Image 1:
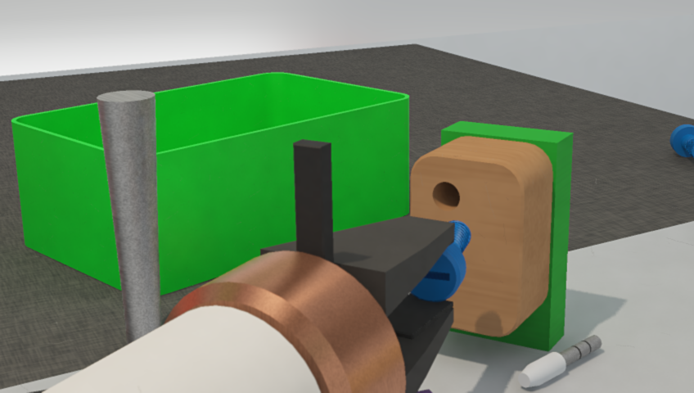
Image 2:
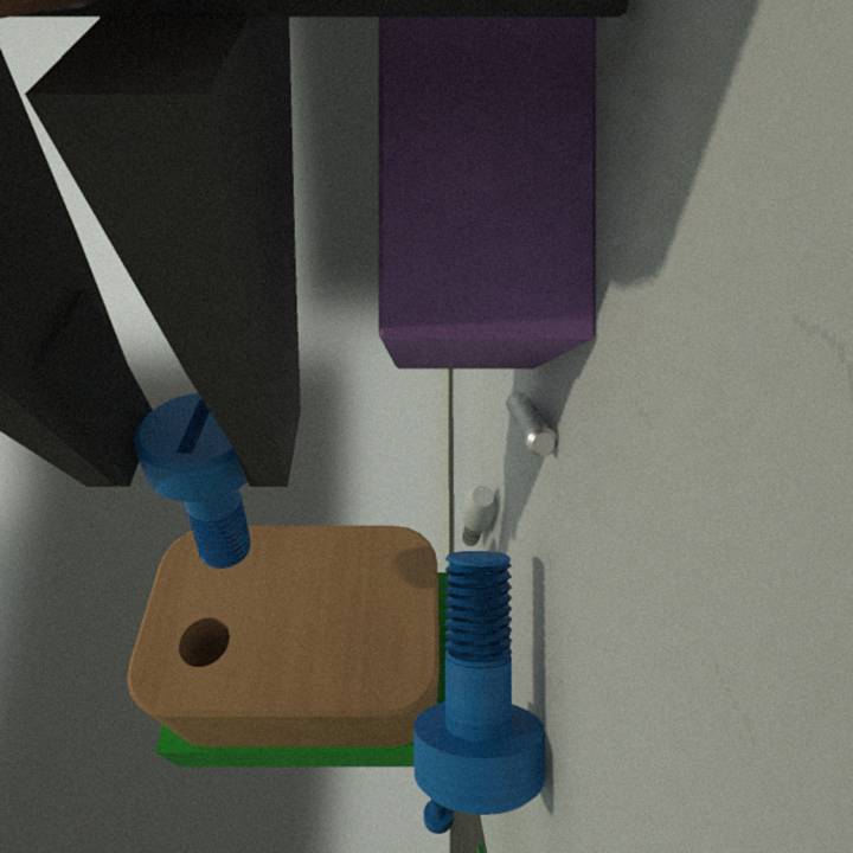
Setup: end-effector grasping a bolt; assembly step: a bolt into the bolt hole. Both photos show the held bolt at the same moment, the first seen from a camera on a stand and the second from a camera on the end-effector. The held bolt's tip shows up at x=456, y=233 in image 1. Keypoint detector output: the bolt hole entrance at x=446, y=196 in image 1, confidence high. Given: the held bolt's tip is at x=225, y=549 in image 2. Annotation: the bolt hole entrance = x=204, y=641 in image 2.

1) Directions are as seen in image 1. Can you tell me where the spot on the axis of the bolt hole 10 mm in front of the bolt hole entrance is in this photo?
x=435, y=202
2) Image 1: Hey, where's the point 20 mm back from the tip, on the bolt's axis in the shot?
x=443, y=254
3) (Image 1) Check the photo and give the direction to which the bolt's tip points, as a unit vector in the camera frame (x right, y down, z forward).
[0.35, -0.34, 0.87]
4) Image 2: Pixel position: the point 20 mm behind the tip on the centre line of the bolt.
x=211, y=491
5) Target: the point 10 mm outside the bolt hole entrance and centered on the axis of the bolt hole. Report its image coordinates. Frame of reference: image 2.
x=192, y=626
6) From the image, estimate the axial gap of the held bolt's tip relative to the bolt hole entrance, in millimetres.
21
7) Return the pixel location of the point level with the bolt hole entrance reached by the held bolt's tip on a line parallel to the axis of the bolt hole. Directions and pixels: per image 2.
x=246, y=586
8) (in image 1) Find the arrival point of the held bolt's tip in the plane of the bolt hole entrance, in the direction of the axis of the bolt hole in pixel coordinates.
x=478, y=219
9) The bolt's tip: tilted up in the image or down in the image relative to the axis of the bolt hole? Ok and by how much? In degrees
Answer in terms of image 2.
10° down
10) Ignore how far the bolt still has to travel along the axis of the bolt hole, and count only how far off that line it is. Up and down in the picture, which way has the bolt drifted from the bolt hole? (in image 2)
Up
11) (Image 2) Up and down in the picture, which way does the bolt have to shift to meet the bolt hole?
Down
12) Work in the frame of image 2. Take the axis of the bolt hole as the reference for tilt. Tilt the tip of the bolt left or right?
Right
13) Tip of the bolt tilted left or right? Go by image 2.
Left
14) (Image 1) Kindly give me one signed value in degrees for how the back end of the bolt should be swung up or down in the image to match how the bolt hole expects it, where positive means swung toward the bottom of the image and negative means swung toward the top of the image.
-4°
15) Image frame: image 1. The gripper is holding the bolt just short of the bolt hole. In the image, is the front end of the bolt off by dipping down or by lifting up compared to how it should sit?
up
